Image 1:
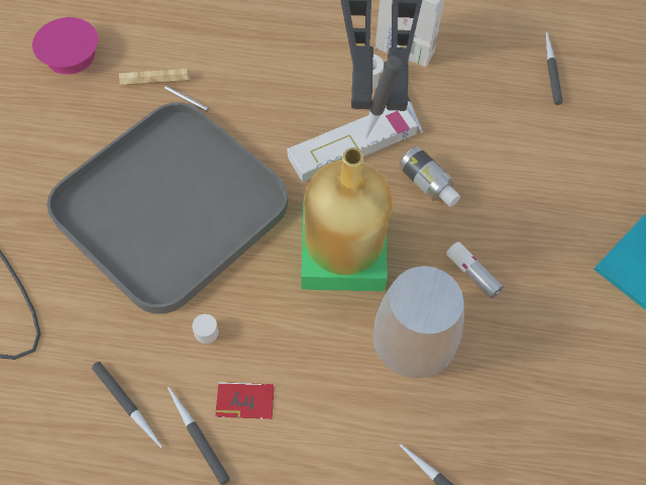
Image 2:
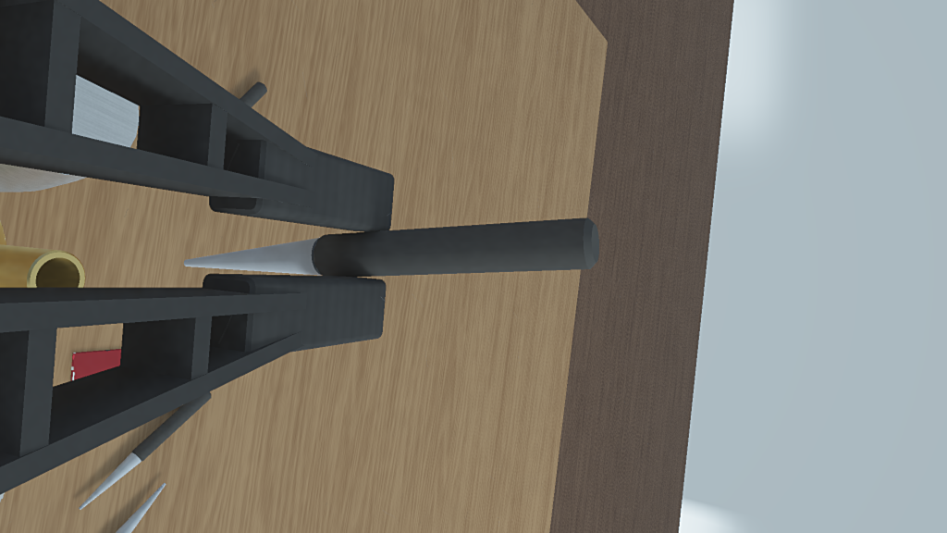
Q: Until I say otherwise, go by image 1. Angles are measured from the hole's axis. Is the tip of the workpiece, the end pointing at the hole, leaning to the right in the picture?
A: No
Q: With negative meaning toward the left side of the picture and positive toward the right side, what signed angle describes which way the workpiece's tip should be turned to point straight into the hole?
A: +6°
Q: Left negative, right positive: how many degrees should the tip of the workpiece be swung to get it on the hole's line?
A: 6°
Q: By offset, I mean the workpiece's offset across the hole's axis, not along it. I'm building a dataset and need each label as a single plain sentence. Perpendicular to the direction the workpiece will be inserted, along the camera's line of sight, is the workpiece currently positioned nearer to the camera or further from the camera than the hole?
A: It is positioned nearer to the camera.
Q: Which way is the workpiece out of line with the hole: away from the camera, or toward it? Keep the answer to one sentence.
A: It is out of line toward the camera.
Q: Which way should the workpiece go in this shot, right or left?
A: It should go left.
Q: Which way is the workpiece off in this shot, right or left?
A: It's off to the right.
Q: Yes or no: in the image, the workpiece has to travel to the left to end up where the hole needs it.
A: Yes
